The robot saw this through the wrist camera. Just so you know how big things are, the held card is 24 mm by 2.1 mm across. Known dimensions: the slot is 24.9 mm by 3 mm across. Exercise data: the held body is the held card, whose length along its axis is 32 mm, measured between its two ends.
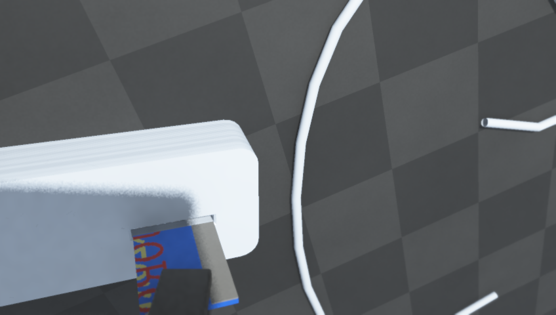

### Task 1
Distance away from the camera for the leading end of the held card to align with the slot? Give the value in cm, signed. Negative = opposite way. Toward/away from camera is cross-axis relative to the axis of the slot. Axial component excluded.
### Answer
0.0

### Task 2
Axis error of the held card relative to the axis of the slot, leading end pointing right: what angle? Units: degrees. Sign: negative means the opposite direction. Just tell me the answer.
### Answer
0

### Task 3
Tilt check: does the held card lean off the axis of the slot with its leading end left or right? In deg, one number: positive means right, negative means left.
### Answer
0

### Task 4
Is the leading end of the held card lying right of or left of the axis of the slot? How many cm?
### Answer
0.0 cm

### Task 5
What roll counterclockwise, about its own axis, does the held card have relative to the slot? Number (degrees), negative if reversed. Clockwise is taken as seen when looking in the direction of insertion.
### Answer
0

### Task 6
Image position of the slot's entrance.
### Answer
(173, 227)

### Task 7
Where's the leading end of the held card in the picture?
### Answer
(174, 230)

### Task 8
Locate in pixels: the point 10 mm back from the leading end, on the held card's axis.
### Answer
(178, 252)

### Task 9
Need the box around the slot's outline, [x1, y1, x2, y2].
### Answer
[130, 215, 214, 238]

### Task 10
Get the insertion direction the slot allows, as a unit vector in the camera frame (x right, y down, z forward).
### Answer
[-0.31, -0.50, 0.81]

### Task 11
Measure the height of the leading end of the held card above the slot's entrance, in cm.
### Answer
0.2

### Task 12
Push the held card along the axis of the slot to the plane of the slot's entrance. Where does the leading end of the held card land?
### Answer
(173, 227)
